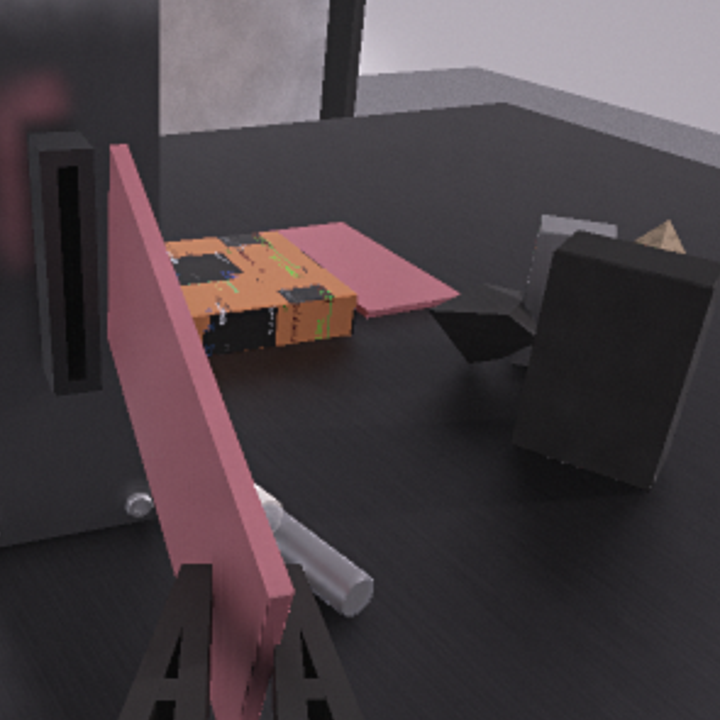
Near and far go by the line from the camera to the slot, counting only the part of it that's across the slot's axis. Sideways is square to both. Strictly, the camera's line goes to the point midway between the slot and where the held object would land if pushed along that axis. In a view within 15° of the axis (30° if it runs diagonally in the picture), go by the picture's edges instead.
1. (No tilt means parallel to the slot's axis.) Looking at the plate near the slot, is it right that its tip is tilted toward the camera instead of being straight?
Yes

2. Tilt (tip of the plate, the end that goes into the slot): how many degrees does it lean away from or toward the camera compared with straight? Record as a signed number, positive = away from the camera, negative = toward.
-14°

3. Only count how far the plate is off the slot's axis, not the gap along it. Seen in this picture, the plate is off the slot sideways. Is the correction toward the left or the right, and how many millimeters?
Toward the left, 9.9 mm

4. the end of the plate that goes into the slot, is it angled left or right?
right

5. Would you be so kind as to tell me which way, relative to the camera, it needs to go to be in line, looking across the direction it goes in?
Away from the camera

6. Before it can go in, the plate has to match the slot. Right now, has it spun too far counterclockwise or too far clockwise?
counterclockwise

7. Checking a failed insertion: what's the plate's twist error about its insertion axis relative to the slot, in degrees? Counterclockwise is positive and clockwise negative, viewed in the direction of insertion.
2°
